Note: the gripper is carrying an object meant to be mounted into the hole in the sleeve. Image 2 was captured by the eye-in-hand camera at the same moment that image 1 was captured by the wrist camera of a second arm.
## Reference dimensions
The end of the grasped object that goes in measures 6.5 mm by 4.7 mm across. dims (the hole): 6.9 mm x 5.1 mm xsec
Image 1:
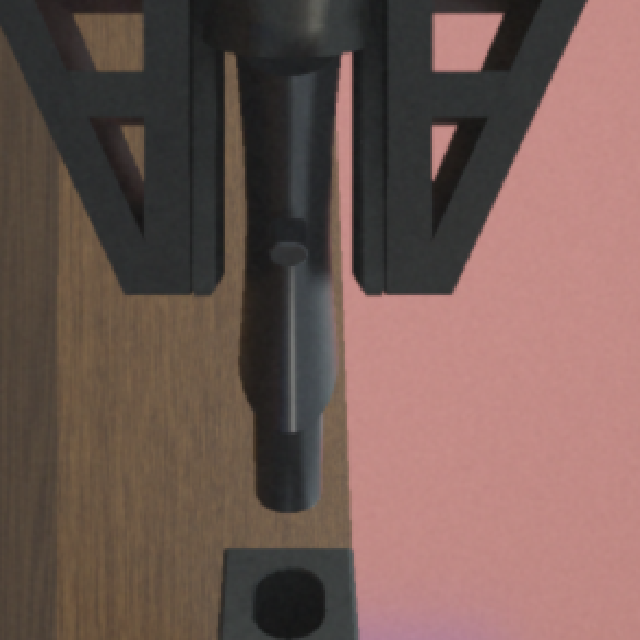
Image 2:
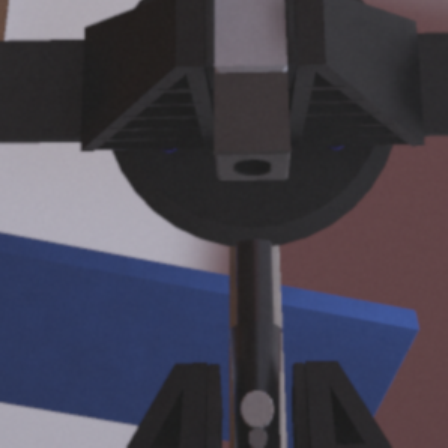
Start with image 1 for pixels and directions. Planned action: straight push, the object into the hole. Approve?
Yes. It's lined up and straight, so guide it straight in.
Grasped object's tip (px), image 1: (288,484)
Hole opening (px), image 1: (288,601)
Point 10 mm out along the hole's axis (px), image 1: (288,489)
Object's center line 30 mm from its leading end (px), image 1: (288,82)
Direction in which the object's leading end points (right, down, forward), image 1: [0.00, 0.94, 0.35]
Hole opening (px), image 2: (252,168)
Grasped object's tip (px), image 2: (254,244)
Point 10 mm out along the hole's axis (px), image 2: (254,241)
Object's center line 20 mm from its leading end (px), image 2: (257,413)
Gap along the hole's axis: 10 mm
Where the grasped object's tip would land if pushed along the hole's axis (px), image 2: (252,168)
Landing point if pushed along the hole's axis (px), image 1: (288,601)
